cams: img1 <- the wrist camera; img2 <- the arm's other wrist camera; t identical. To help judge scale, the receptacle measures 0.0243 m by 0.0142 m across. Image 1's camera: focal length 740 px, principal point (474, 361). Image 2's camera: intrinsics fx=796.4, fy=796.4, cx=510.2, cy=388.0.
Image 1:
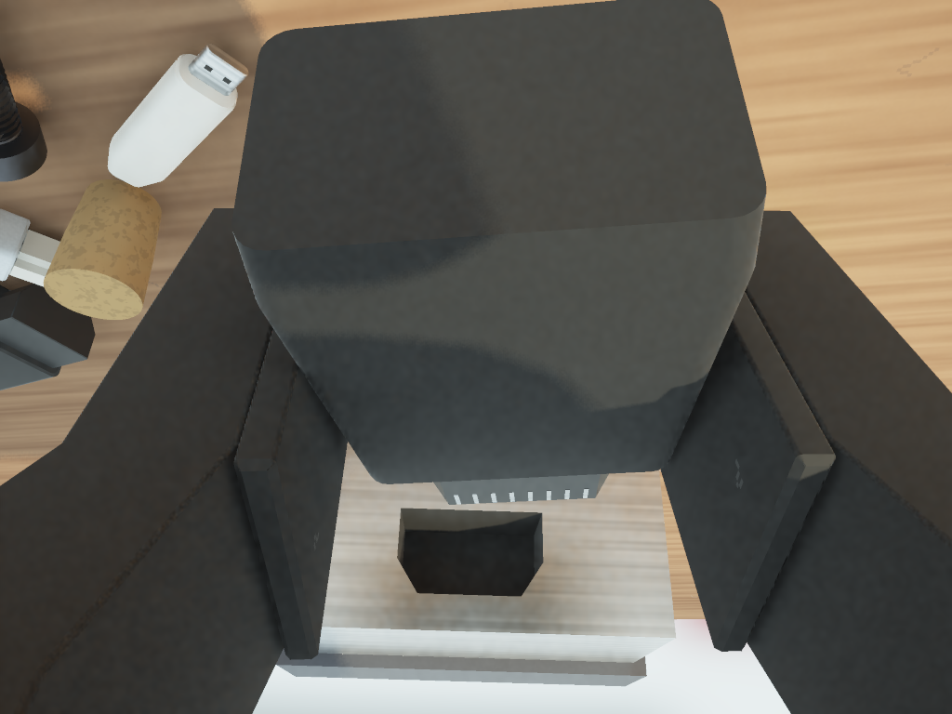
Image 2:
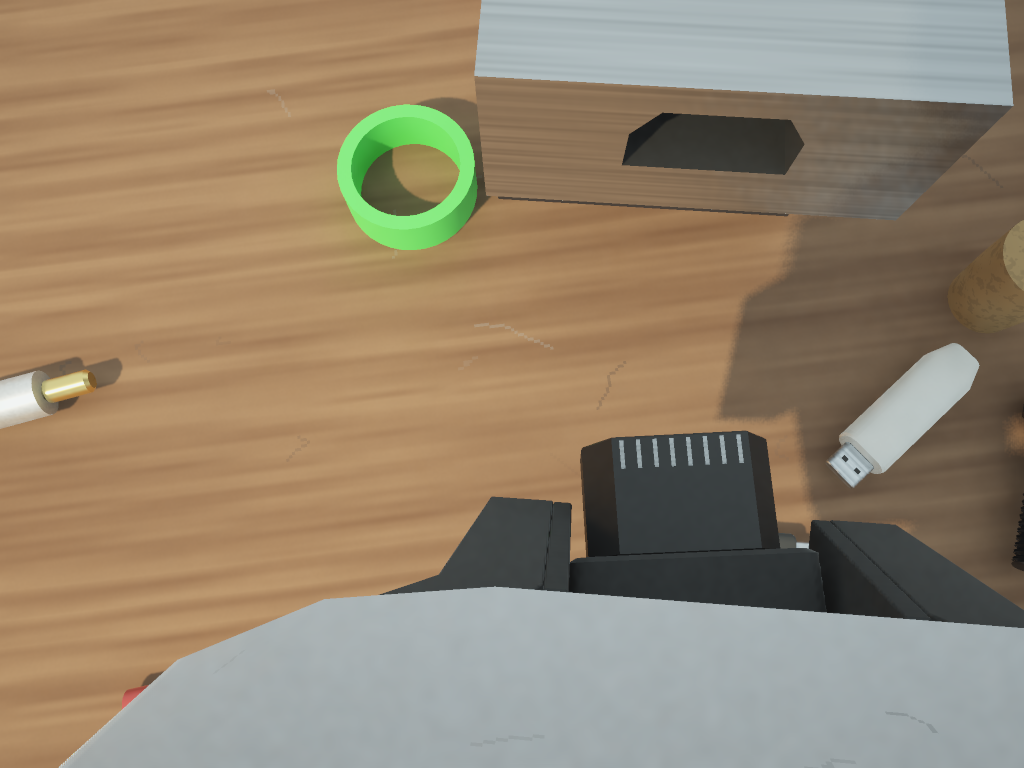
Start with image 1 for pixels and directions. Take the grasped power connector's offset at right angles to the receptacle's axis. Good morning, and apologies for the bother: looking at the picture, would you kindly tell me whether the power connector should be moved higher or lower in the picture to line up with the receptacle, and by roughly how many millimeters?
Lower, by 1.3 mm
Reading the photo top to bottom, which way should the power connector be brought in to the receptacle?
Toward the bottom
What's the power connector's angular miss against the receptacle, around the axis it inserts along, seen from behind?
2.6 degrees counterclockwise
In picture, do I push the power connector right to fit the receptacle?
No
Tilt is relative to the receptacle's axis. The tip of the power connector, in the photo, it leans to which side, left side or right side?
right
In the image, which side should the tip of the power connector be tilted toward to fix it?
Left
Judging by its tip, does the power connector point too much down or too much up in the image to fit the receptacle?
up
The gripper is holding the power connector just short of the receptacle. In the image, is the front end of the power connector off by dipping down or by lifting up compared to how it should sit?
up
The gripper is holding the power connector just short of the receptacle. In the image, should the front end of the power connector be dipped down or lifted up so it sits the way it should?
down
